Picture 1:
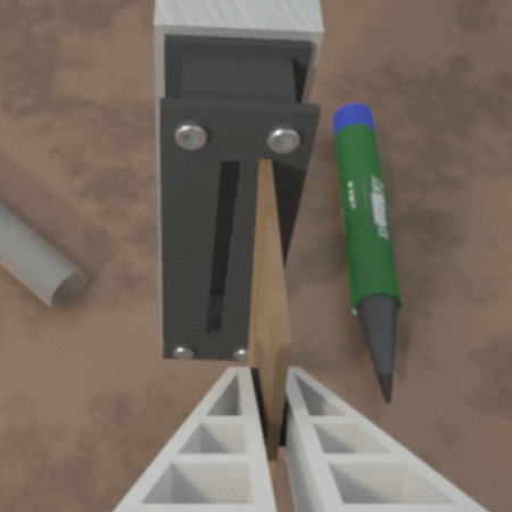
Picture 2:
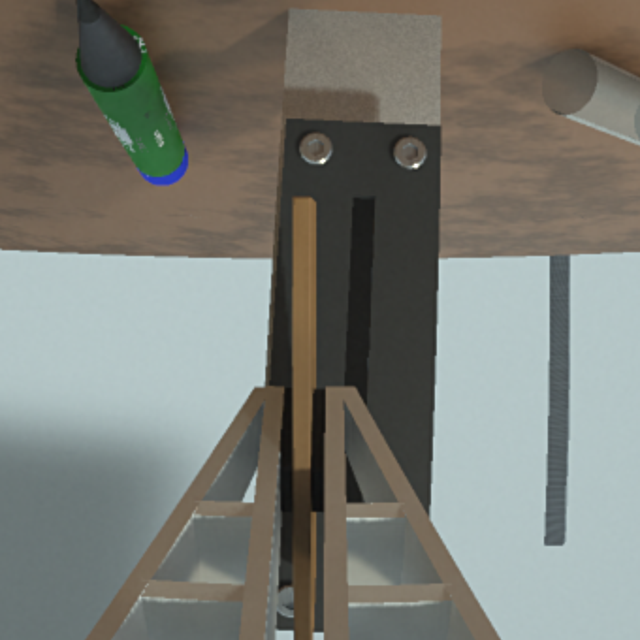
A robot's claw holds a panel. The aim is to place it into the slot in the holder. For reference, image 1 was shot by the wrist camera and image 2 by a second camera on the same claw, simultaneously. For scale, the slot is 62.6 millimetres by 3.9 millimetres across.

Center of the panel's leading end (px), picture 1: [257, 279]
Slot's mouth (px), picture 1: [221, 263]
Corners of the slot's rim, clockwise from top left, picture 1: [221, 160], [242, 161], [221, 336], [206, 335]
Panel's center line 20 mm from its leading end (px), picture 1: [262, 352]
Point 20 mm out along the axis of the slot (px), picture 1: [221, 342]
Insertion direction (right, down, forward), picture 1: [0.01, -0.81, 0.58]
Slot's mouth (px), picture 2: [356, 379]
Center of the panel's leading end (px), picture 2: [309, 392]
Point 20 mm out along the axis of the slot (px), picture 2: [360, 375]
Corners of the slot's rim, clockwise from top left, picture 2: [352, 194], [375, 195], [359, 565], [335, 564]
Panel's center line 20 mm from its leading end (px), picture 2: [306, 417]
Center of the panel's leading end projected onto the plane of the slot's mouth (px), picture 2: [309, 392]
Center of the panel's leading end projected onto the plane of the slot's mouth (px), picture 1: [256, 257]

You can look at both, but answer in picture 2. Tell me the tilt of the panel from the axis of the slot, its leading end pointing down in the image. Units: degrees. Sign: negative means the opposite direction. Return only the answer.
-11

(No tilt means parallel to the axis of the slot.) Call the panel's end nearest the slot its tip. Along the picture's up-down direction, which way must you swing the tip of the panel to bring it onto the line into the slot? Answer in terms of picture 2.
Downward

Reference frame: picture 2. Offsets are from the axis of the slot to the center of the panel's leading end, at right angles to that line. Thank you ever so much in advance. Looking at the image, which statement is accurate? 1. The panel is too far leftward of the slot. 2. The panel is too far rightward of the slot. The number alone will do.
1

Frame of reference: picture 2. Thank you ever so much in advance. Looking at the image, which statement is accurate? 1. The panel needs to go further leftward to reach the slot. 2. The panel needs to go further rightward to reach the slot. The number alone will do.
2

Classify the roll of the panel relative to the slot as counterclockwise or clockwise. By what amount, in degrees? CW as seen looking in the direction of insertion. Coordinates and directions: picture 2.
3° counterclockwise

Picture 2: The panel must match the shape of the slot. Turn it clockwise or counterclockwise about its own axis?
Clockwise

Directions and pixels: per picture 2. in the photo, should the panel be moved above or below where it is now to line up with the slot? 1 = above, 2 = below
1

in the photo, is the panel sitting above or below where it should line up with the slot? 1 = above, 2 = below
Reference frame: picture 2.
2

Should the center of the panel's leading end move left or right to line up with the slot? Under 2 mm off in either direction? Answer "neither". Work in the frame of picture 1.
Left

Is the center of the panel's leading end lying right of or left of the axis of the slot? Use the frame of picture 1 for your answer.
Right
